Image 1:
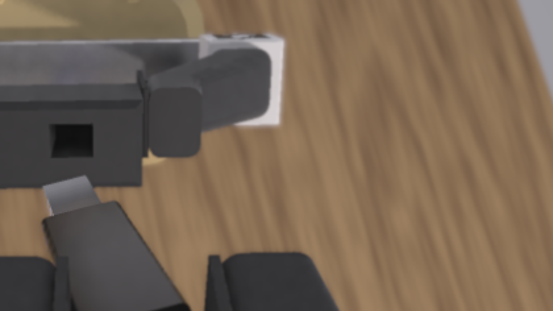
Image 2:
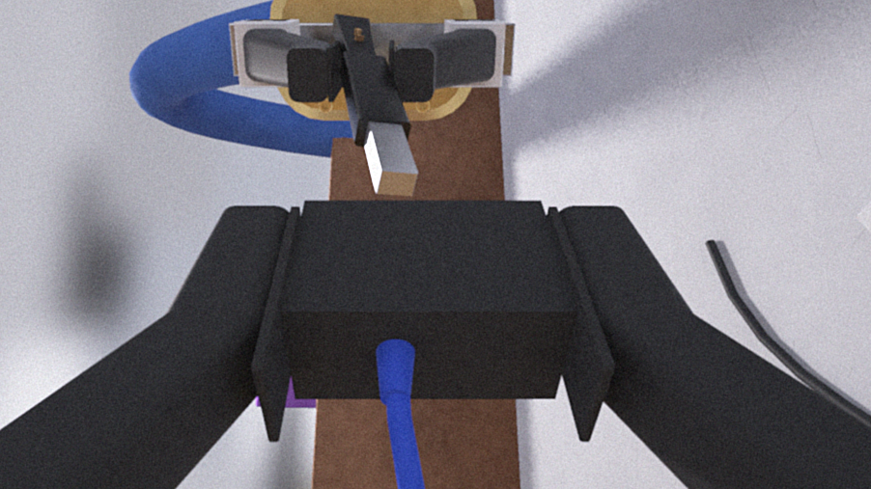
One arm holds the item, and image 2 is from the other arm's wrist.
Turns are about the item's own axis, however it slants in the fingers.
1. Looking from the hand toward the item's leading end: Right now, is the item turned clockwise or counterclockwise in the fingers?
counterclockwise
